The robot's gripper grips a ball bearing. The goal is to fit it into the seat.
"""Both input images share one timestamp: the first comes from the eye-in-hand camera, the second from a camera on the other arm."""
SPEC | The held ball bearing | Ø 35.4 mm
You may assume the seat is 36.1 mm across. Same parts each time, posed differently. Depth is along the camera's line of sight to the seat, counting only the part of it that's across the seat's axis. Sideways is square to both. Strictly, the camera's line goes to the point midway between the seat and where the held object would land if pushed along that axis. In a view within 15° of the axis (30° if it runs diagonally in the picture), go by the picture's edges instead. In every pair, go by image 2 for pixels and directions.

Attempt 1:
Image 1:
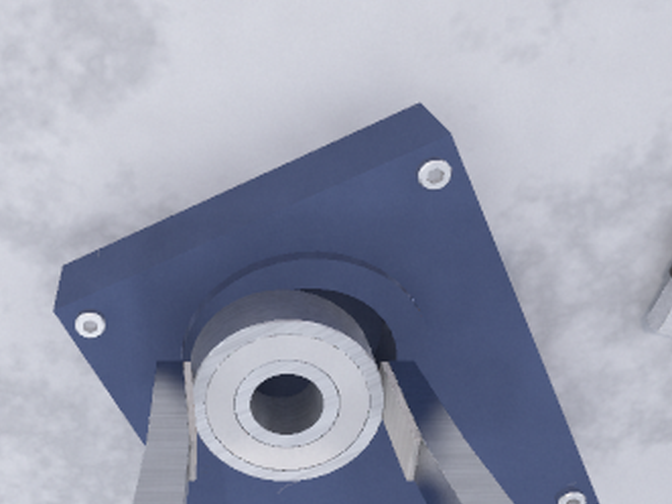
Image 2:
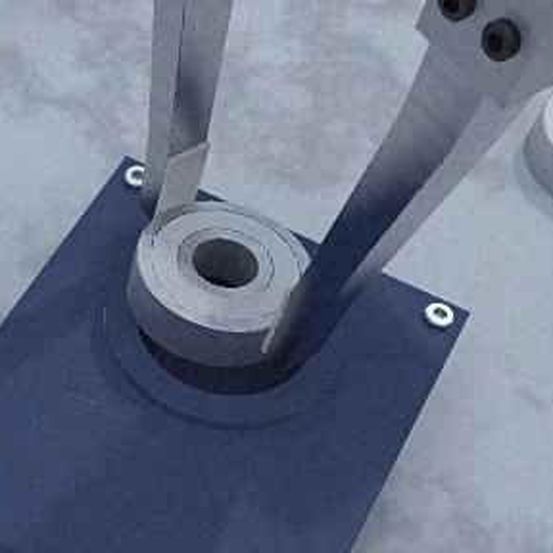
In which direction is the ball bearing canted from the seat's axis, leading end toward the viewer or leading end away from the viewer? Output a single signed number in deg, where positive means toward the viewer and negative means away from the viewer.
5

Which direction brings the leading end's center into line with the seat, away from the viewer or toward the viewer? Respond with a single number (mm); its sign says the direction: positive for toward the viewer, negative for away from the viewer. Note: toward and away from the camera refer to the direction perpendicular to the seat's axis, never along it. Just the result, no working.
3.5
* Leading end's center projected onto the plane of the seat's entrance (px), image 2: x=210, y=304

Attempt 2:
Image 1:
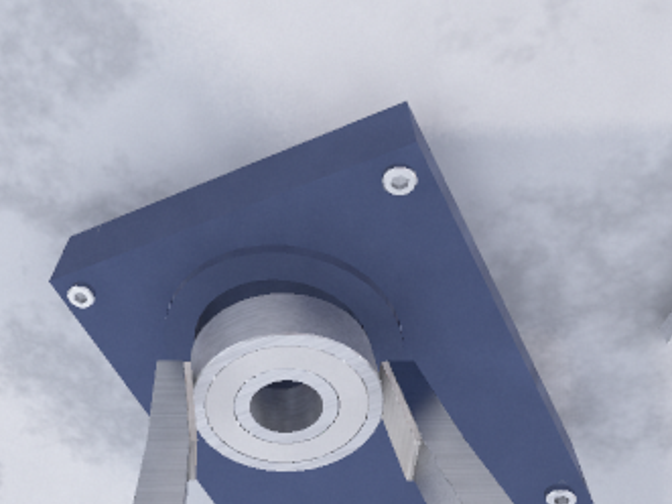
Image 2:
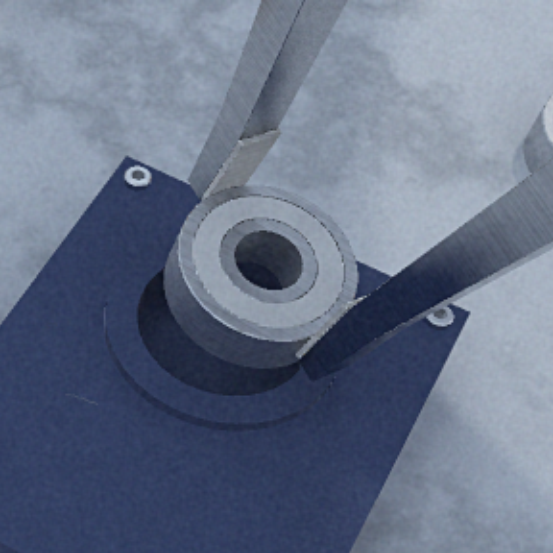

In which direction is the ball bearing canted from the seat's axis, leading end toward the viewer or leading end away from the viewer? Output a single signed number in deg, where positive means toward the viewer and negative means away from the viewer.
-4

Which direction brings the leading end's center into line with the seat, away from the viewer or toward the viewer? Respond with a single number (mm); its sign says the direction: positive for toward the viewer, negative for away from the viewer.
2.9
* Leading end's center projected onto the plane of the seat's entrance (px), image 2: x=240, y=316

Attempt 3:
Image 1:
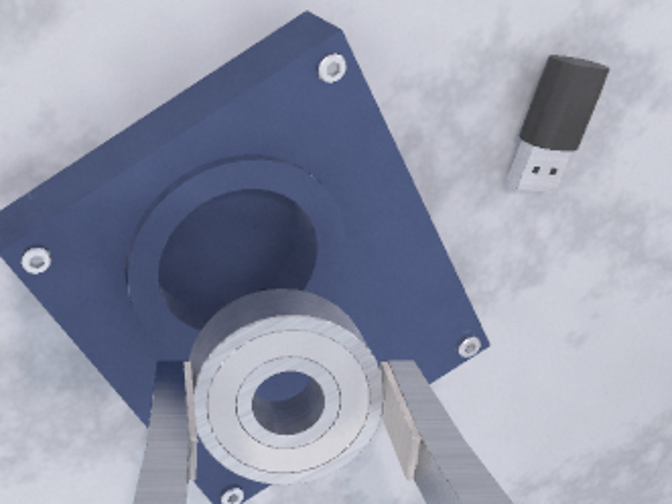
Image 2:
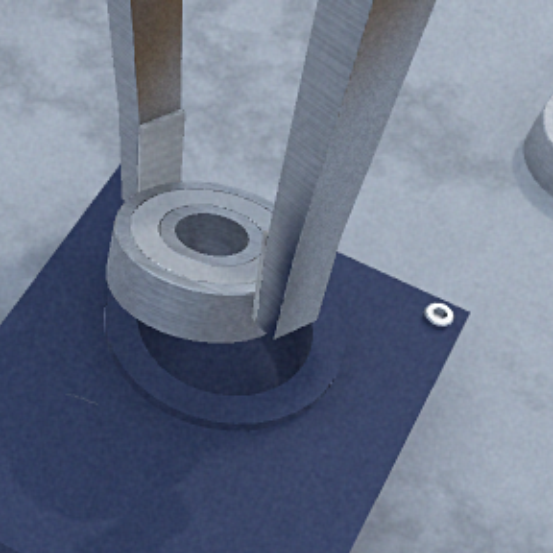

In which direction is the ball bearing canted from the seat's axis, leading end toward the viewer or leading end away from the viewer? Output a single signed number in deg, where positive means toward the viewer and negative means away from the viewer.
14

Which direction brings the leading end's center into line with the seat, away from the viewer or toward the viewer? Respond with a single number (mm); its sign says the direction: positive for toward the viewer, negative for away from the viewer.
-9.6
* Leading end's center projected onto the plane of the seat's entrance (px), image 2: x=179, y=347
